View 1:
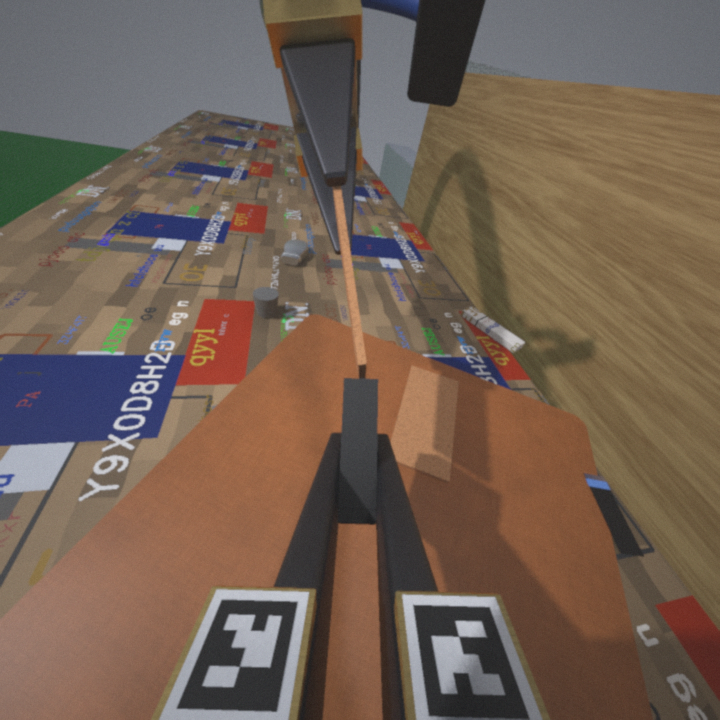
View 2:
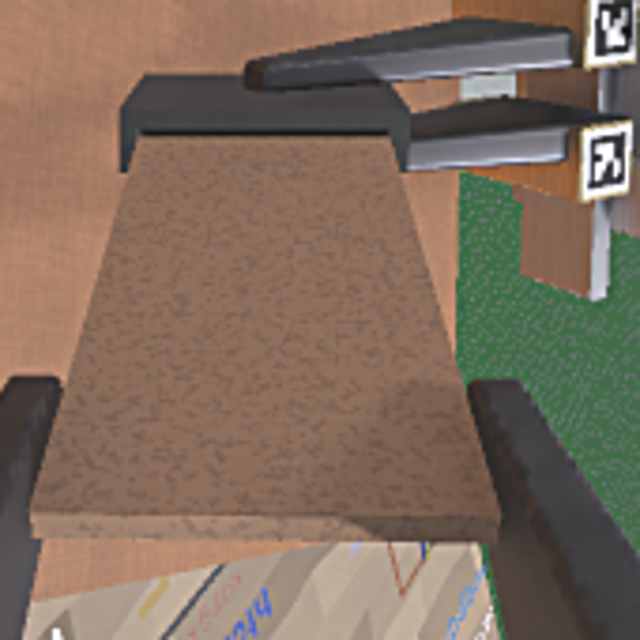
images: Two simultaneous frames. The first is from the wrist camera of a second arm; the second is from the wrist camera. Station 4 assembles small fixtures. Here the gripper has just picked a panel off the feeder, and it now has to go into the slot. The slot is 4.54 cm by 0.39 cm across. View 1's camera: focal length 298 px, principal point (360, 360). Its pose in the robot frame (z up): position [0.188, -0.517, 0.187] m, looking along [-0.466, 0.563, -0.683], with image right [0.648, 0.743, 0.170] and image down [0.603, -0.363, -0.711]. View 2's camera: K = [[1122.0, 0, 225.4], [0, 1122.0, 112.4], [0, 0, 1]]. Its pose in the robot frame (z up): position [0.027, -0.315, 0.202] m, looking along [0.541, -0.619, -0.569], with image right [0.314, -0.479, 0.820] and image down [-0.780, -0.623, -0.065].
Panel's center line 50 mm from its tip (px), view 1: (348, 274)
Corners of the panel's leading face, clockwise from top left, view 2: (138, 137), (389, 137), (389, 154), (138, 153)
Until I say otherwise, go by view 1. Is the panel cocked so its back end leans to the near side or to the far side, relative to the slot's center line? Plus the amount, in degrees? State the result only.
0 degrees
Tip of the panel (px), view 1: (362, 376)
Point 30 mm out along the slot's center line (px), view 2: (263, 179)
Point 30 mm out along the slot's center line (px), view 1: (363, 324)
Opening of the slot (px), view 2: (263, 141)
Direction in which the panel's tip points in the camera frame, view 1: [0.14, 0.96, -0.25]
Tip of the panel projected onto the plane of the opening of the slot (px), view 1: (362, 390)
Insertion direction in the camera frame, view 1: [-0.03, 0.97, -0.25]
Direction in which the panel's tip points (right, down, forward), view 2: [0.03, -0.34, 0.94]
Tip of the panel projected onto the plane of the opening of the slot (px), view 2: (263, 139)
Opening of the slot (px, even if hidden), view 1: (361, 390)
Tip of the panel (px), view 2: (263, 145)
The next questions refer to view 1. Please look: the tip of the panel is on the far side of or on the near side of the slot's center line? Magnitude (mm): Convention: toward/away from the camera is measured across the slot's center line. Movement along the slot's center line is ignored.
0 mm
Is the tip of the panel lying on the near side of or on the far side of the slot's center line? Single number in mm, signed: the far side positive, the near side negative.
0
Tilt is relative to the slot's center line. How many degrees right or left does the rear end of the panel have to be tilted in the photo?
9° right.
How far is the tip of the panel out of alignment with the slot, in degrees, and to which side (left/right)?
9 degrees, right
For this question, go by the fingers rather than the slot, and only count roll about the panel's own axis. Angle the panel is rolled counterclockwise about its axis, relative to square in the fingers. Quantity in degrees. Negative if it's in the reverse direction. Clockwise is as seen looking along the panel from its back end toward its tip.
0
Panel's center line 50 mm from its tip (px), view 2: (263, 279)
